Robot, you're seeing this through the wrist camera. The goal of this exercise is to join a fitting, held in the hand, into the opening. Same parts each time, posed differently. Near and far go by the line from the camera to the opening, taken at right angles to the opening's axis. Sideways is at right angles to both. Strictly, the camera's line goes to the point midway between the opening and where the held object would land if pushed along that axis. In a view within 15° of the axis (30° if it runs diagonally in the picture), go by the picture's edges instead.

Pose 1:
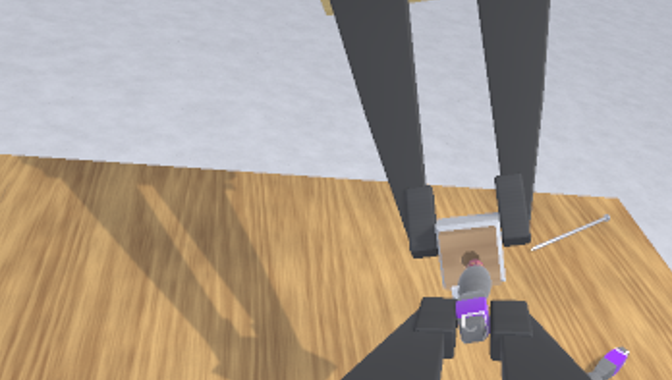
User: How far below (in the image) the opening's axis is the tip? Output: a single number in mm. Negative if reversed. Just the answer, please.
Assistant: -1
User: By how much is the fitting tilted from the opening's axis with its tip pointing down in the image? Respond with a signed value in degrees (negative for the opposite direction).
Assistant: 0
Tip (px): (475, 267)
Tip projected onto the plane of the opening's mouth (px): (475, 259)
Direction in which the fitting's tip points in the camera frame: [0.03, -0.32, 0.95]
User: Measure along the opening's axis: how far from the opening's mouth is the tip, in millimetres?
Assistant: Hard to tell from nearly end-on: probably 2 to 27 mm. A look from the side would help.

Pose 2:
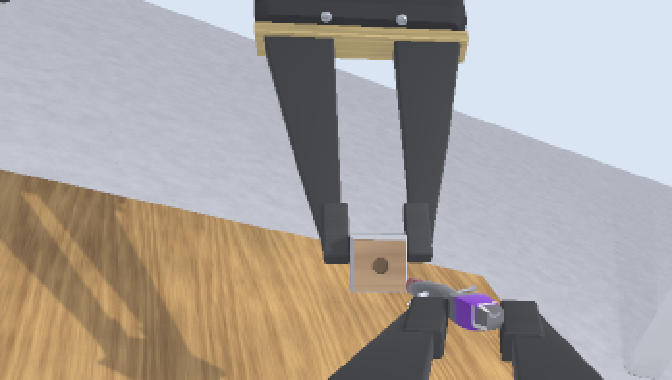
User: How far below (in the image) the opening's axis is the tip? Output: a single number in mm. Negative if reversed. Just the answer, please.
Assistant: 2
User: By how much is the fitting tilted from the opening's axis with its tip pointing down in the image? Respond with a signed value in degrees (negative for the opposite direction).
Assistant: -1
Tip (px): (412, 285)
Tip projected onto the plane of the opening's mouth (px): (400, 271)
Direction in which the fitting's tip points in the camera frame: [-0.39, -0.17, 0.91]
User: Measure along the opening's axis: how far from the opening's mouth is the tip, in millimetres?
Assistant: Hard to tell from nearly end-on: probably 35 to 63 mm. A look from the side would help.

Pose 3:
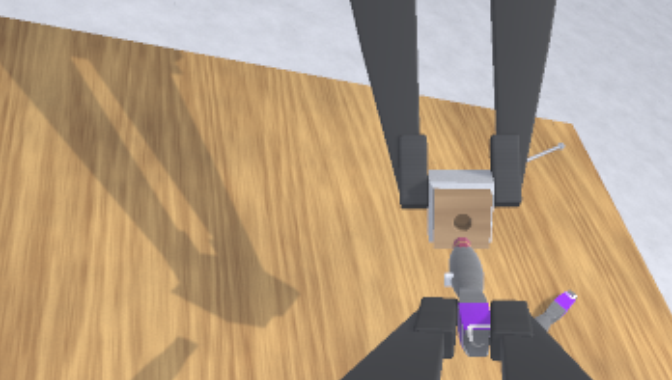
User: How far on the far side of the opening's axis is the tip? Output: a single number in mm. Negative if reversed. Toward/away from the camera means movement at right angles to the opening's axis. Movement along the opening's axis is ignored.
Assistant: 0
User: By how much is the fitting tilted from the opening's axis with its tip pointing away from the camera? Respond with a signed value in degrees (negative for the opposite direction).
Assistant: 0
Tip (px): (461, 244)
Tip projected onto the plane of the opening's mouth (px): (458, 223)
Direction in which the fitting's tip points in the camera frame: [-0.06, -0.50, 0.87]
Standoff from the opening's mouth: 17 mm

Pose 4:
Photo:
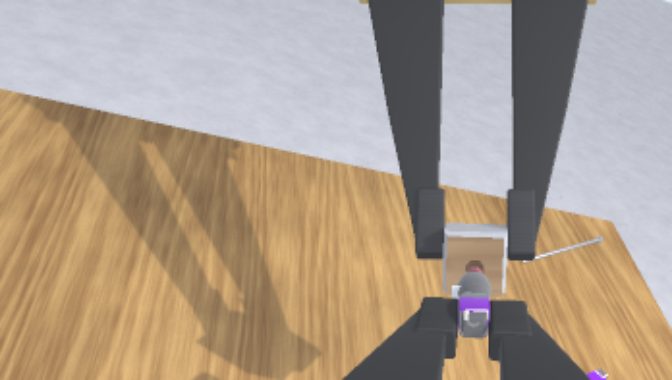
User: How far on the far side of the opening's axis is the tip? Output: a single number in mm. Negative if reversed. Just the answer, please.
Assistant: -1
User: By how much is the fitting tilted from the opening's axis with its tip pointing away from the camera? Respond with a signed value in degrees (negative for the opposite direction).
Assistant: 4
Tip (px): (474, 274)
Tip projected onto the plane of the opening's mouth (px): (474, 265)
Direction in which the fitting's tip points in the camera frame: [0.02, -0.26, 0.97]
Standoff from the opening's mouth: 12 mm

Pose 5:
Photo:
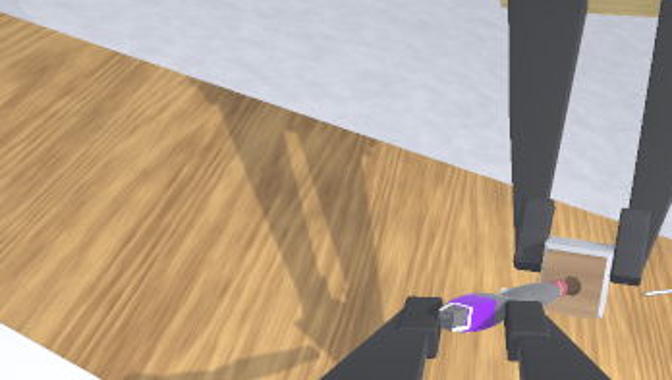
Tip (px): (560, 287)
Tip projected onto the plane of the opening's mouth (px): (561, 285)
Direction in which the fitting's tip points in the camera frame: [0.57, -0.15, 0.81]
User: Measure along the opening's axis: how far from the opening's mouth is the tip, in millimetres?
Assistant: Hard to tell from nearly end-on: probably 0 to 20 mm. A look from the side would help.

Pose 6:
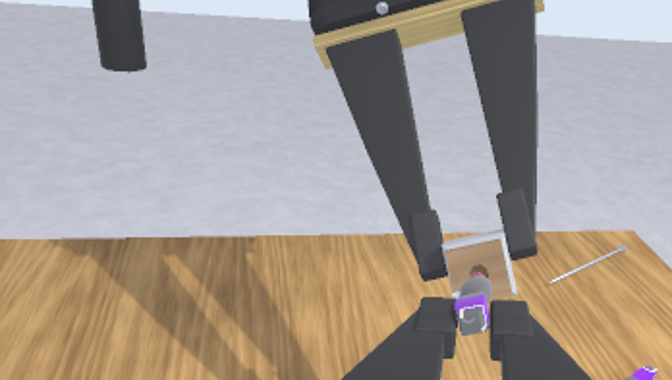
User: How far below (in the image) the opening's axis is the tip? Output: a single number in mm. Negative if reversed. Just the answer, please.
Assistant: 0
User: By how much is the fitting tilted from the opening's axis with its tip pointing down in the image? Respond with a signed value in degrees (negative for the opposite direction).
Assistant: 0
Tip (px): (477, 279)
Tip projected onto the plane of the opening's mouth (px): (478, 274)
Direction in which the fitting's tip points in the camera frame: [0.05, -0.22, 0.97]
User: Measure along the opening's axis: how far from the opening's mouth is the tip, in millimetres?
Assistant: Hard to tell from nearly end-on: probably 2 to 27 mm. A look from the side would help.

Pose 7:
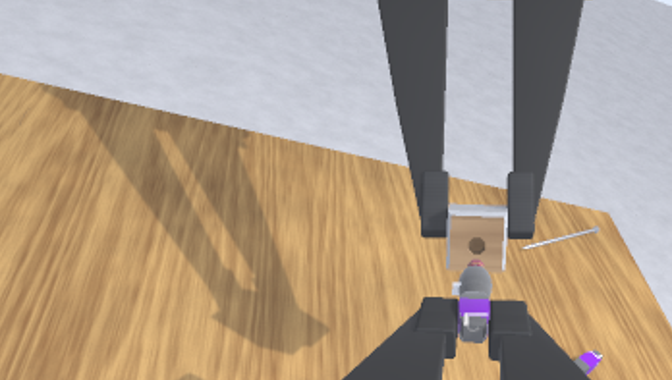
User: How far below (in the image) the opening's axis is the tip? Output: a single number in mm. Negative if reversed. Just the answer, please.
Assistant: 0
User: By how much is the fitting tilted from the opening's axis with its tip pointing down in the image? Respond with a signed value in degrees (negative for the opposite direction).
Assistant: 0
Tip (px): (475, 267)
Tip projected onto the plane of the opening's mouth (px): (476, 246)
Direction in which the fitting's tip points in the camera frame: [0.03, -0.32, 0.95]
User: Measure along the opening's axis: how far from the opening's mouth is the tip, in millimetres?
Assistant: Hard to tell from nearly end-on: probably 21 to 47 mm. A look from the side would help.

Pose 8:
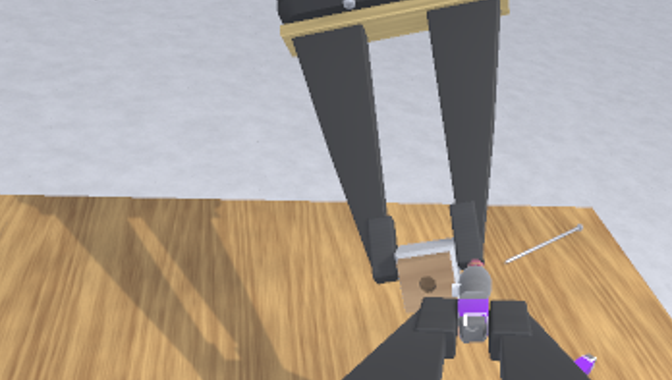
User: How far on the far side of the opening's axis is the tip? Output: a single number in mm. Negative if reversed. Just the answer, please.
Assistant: -16
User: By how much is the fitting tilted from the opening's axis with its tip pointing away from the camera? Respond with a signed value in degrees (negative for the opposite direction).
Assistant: 0
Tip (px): (475, 267)
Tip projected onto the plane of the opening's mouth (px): (476, 248)
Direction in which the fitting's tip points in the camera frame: [0.03, -0.32, 0.95]
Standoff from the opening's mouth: 26 mm
